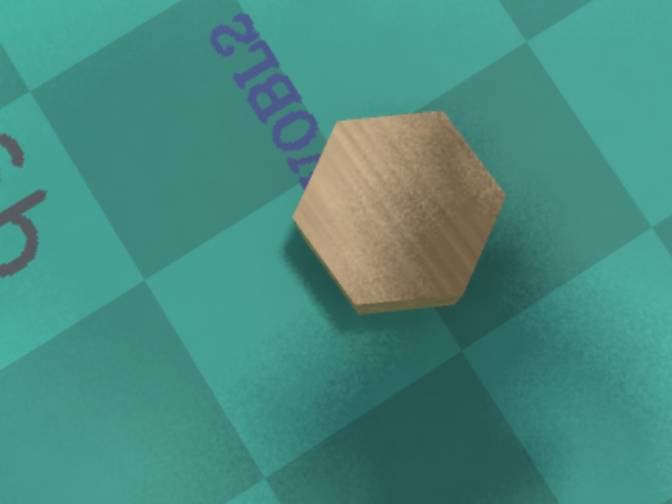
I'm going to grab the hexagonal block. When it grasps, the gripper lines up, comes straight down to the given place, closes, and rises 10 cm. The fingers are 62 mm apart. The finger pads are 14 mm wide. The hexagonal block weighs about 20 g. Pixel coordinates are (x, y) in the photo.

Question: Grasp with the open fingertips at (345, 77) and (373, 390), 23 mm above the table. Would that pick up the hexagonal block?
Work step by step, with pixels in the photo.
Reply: Way in: clear.
The fingers overlap it by 8 mm from their tips.
Width at the pads: 34 mm
Once gripped, the pads press on it head-on.
Weight: about 20 g
Center of mass: (398, 217), 8 mm horizontally from the middle of where it's gripped
The pads can hold that.
Answer: Yes
